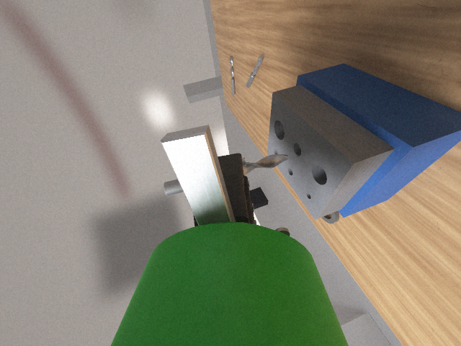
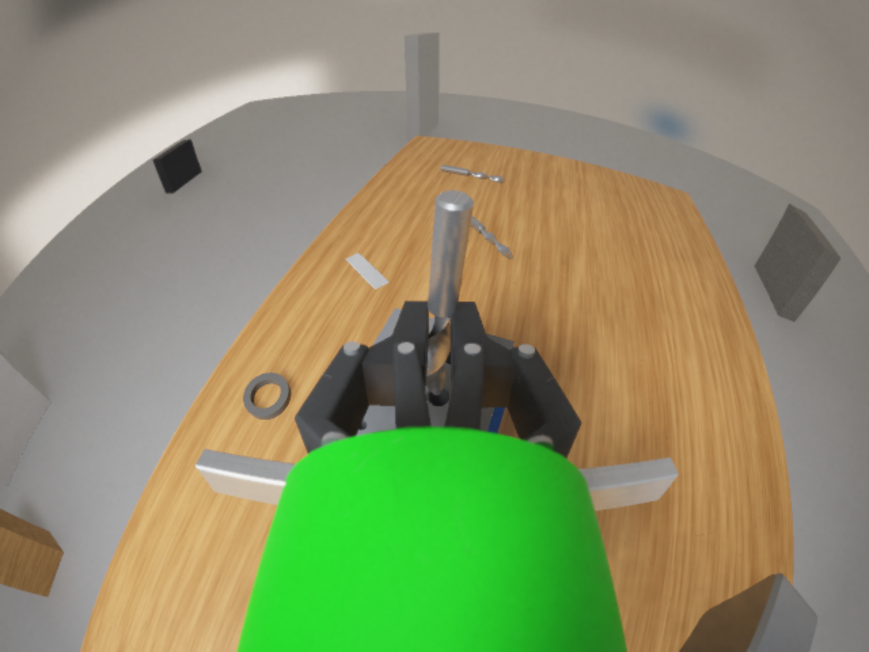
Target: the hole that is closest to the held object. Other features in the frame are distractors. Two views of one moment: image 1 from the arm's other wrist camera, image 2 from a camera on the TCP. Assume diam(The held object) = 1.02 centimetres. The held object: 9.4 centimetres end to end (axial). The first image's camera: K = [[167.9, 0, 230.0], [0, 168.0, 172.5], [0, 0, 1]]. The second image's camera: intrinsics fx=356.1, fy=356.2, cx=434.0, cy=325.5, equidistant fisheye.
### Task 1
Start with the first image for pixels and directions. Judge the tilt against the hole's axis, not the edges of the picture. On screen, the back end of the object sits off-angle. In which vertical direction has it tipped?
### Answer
Up
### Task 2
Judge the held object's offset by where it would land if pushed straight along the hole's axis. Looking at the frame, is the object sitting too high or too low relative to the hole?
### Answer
Too low
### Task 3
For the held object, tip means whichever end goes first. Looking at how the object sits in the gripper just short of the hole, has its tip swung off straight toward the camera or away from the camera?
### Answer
Its tip has swung 1.8° away from the camera.
